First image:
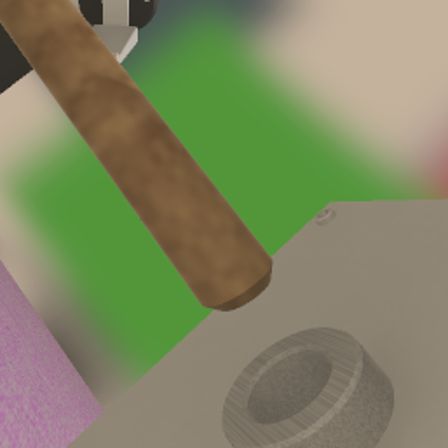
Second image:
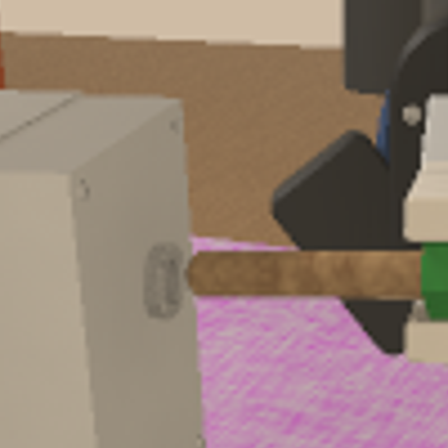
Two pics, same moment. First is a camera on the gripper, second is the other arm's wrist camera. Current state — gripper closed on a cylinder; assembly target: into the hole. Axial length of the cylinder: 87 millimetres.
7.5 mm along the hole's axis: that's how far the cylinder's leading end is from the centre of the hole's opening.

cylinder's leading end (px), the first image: (244, 293)
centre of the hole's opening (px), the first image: (285, 382)
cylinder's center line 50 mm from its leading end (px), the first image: (30, 5)
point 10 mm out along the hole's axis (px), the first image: (223, 306)
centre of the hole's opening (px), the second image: (173, 282)
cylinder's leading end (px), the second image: (193, 274)
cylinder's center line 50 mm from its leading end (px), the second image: (393, 274)
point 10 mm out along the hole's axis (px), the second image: (211, 284)
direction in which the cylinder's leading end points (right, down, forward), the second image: [-0.93, -0.02, 0.38]
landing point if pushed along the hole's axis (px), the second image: (164, 273)
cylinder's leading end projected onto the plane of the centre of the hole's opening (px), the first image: (287, 344)
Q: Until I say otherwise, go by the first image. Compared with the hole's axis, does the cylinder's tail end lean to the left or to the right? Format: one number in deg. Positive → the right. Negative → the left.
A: 4
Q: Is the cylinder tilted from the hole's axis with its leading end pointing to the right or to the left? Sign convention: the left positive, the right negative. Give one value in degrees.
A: 4
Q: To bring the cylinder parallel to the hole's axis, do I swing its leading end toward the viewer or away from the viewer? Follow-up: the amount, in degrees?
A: away, 4°
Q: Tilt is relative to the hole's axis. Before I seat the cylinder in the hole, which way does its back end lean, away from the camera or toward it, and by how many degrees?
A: Away from the camera, by 4 degrees.
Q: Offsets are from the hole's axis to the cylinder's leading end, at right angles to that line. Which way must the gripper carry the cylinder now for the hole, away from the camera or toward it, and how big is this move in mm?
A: Toward the camera, 7 mm.
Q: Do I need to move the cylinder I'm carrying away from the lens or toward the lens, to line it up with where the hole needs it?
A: I need to move it toward the lens.
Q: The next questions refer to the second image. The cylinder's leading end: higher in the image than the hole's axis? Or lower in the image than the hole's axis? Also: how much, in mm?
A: higher, 2 mm
